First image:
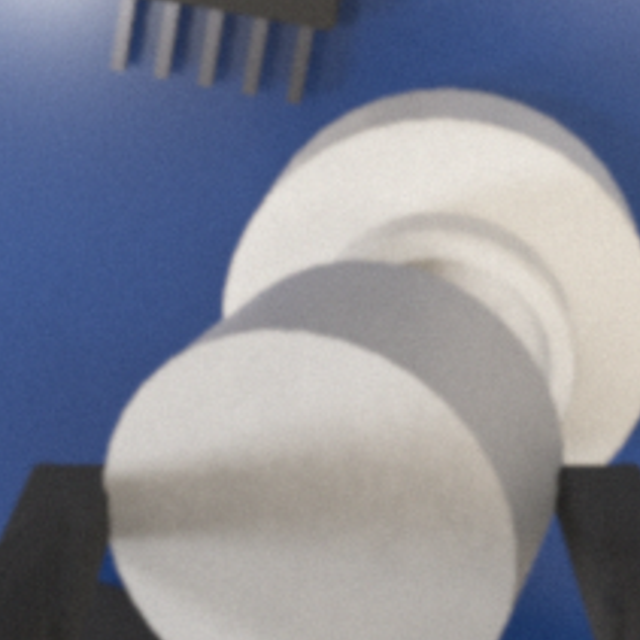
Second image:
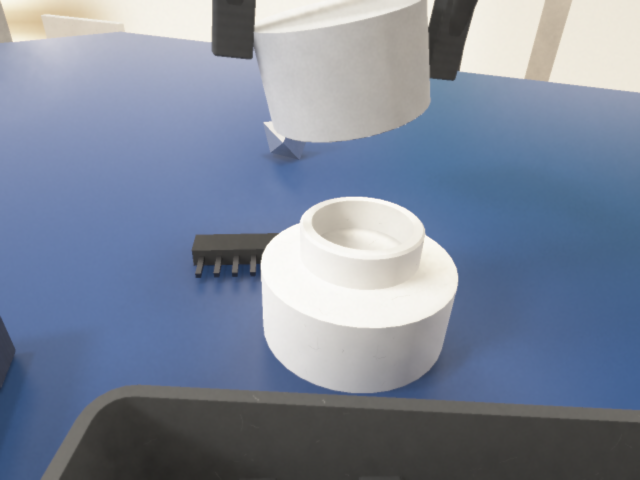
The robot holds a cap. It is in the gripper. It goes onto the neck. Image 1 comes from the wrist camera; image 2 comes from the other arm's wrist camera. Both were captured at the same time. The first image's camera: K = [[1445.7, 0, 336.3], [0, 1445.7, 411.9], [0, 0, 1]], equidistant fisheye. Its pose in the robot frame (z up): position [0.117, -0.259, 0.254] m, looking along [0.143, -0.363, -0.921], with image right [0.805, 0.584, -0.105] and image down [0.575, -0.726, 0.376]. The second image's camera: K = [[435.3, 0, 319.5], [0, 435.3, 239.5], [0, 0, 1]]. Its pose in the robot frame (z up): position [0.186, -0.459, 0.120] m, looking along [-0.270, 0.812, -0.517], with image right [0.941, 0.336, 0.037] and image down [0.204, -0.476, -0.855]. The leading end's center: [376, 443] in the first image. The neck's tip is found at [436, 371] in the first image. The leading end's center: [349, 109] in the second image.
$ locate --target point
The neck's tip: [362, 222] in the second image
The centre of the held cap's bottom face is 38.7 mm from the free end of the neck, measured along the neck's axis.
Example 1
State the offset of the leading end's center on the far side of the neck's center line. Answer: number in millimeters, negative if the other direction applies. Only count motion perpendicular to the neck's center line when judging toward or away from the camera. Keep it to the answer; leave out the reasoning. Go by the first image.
-3.5

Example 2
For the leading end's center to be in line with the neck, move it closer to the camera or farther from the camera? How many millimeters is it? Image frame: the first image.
3.5 mm farther

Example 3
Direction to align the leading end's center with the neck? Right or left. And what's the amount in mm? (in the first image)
6.7 mm right

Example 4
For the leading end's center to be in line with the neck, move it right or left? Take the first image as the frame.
right

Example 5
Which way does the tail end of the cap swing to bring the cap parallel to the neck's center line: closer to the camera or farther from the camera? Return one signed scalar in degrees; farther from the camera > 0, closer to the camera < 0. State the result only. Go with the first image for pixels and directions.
-1.9

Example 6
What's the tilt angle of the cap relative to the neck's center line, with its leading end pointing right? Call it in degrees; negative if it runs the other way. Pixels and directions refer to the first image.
+12.5

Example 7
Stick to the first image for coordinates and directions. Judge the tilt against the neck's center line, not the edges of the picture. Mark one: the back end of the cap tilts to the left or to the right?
left

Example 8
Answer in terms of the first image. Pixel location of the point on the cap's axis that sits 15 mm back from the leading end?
[338, 491]

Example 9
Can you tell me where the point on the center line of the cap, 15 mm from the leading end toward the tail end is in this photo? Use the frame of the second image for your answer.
[342, 59]

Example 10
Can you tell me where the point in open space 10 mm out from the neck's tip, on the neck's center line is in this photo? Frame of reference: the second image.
[364, 197]

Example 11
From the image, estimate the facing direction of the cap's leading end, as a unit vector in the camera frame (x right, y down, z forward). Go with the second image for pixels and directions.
[0.17, 0.81, 0.56]

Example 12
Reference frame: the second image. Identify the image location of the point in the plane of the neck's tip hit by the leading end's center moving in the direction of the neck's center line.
[341, 218]

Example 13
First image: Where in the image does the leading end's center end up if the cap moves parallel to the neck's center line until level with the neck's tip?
[396, 343]

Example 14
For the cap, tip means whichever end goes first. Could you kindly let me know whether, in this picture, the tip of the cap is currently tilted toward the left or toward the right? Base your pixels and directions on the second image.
The tip is tilted toward the right.

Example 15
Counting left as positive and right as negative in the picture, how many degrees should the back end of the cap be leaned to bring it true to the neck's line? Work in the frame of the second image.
-11.6°
